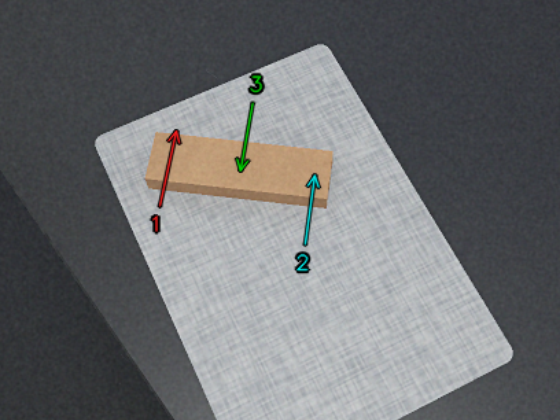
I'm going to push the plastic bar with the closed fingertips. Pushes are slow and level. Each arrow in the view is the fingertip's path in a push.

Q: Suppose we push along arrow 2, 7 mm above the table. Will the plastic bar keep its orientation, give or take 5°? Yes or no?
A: No
